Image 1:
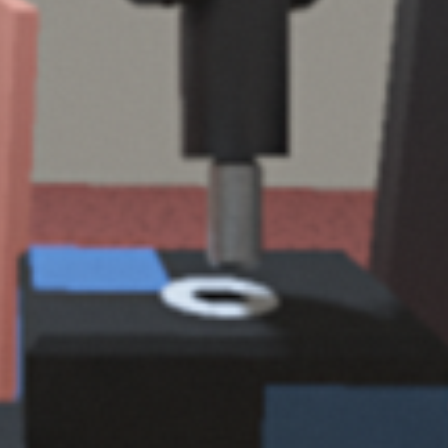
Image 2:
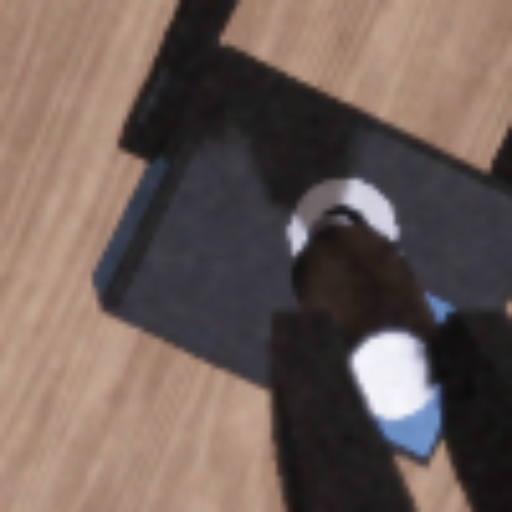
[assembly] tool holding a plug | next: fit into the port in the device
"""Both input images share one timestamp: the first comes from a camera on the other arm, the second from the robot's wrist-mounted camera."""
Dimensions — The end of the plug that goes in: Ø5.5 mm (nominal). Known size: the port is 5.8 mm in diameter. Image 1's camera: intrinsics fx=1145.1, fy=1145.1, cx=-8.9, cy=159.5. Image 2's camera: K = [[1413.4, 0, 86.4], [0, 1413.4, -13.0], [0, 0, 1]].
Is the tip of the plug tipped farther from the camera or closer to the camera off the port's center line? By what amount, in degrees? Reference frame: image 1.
10 degrees closer
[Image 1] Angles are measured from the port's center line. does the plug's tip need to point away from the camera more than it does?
yes
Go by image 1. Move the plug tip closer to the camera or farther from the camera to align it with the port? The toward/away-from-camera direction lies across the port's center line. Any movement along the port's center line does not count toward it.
Closer
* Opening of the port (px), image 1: (219, 296)
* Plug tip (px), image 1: (235, 267)
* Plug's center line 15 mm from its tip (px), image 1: (234, 118)
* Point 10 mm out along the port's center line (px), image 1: (224, 199)
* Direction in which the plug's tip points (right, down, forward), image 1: [0.01, 1.00, 0.01]
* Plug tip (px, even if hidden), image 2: (331, 237)
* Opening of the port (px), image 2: (343, 232)
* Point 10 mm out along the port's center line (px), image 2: (366, 248)
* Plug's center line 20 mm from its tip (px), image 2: (365, 313)
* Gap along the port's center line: 2.8 mm
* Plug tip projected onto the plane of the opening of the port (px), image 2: (325, 232)
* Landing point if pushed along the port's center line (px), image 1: (234, 293)
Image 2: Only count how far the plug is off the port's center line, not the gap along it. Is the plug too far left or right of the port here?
left
